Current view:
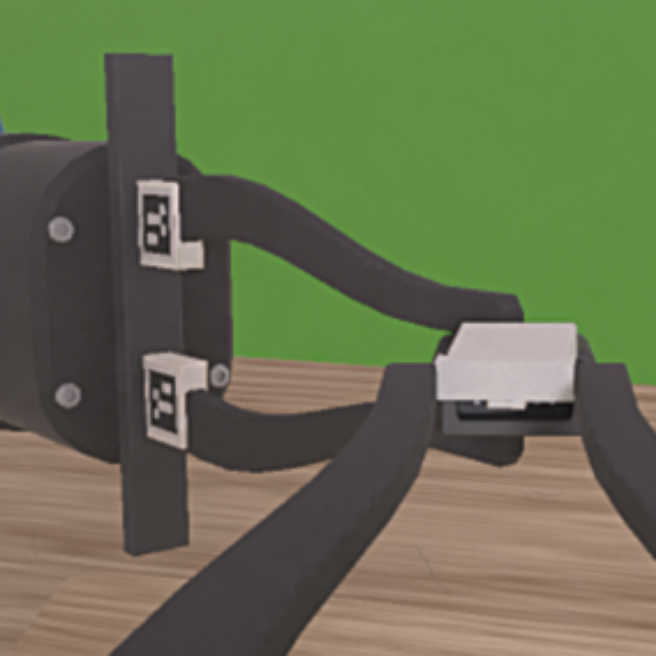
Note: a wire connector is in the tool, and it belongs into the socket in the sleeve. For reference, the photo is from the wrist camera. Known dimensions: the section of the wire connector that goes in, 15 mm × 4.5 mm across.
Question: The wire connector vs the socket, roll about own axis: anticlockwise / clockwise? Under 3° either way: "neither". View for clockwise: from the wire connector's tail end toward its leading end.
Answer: neither
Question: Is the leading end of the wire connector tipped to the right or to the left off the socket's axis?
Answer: right
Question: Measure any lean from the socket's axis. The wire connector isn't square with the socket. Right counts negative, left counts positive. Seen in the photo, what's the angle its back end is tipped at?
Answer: 7°
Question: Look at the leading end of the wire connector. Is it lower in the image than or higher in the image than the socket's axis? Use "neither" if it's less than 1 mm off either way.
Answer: higher
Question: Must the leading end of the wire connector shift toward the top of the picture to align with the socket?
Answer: no
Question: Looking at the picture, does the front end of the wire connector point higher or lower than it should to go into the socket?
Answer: higher
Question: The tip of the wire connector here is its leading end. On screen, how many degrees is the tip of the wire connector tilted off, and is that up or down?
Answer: 11°, up
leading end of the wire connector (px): (519, 339)
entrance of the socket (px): (514, 403)
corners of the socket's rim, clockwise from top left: (456, 385), (572, 385), (572, 421), (456, 421)
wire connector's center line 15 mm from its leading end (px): (504, 379)
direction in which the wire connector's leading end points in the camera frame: [0.14, -0.30, 0.94]
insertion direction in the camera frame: [0.02, -0.13, 0.99]
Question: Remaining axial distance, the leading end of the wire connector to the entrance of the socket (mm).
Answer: Hard to tell when looking along the axis: probably 0 to 7 mm. A look from the side would help.
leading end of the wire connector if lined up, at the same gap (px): (514, 405)
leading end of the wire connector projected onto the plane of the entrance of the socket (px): (519, 337)
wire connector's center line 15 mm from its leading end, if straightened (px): (520, 357)
